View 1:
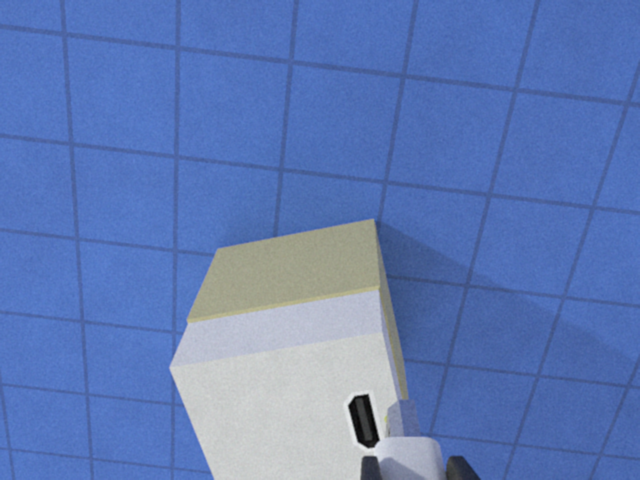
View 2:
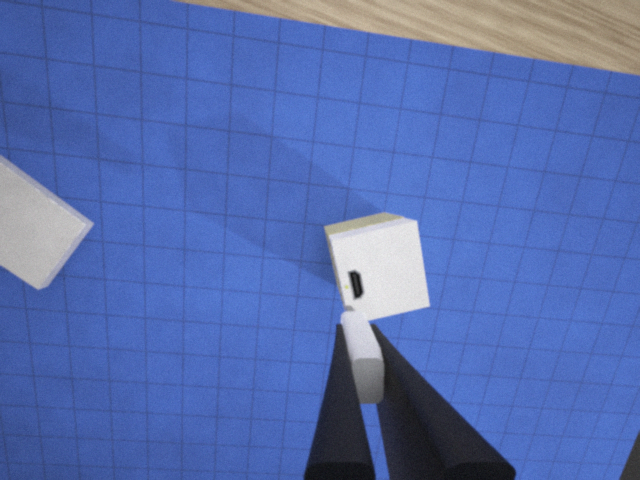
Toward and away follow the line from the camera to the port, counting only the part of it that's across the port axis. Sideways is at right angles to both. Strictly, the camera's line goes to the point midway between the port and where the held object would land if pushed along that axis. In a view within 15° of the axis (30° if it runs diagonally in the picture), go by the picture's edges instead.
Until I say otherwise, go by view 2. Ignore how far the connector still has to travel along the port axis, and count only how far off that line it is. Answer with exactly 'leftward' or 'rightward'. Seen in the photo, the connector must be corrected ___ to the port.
rightward

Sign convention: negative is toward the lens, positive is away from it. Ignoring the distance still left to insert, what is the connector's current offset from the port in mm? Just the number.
8.6

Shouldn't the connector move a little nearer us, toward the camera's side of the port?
Yes

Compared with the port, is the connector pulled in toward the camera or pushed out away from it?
Pushed out

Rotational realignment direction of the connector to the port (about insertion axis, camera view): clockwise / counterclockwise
counterclockwise

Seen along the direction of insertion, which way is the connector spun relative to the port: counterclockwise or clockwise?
It's spun clockwise.

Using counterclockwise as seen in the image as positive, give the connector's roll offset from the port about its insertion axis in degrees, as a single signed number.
-13

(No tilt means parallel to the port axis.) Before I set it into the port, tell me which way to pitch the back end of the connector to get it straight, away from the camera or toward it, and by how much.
Away from the camera by 5°

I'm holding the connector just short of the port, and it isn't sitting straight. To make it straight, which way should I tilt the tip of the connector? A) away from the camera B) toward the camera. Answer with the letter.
B
